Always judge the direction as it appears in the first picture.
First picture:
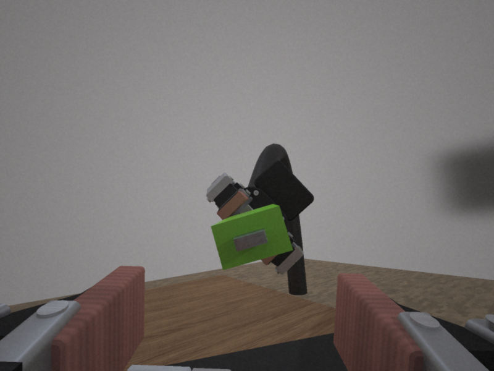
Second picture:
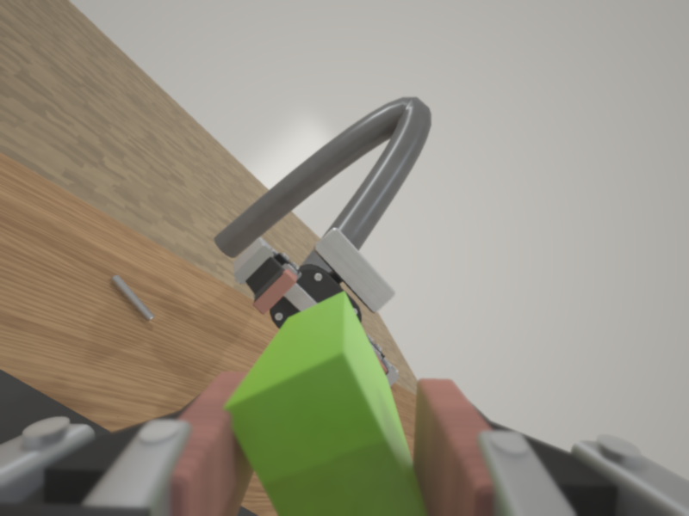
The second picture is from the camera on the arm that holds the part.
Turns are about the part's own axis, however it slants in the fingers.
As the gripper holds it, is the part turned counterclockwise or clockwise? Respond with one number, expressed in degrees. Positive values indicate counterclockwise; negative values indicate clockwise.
-28
